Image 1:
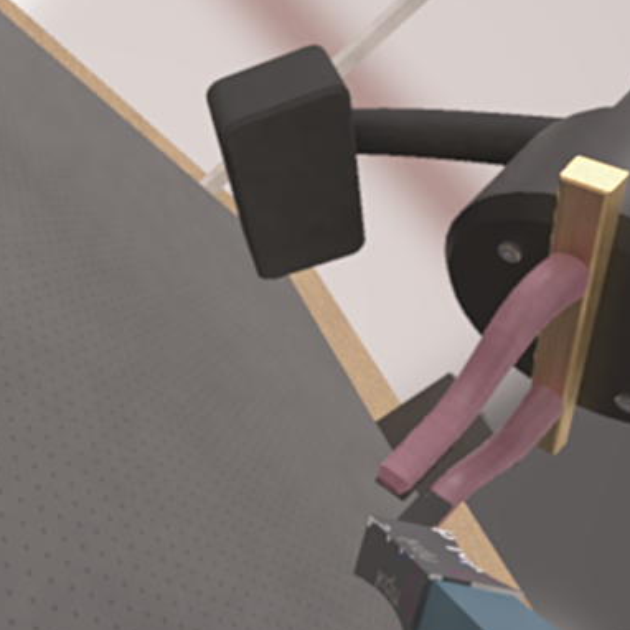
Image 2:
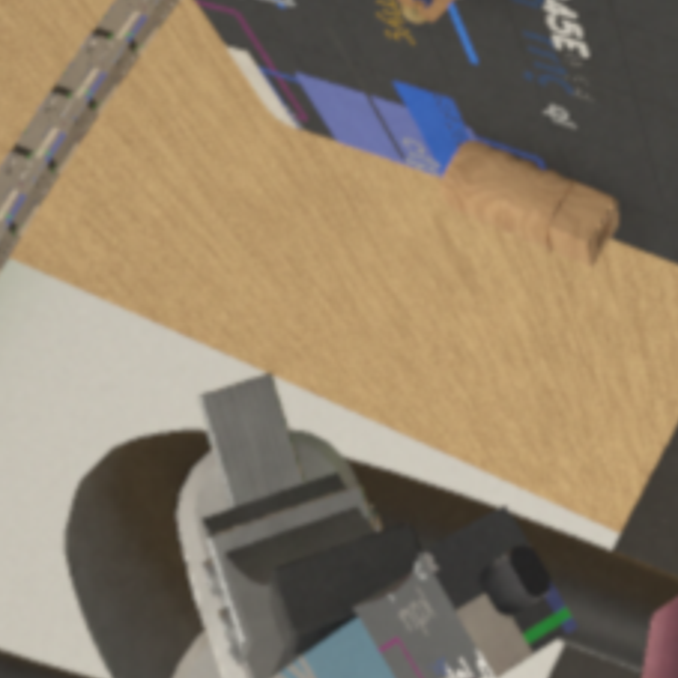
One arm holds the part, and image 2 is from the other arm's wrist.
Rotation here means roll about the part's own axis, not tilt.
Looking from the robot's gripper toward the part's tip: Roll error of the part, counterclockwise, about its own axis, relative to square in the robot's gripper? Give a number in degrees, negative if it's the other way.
-12
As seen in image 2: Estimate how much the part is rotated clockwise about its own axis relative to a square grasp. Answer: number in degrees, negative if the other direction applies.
-12
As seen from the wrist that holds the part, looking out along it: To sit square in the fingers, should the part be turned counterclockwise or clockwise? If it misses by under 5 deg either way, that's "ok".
counterclockwise
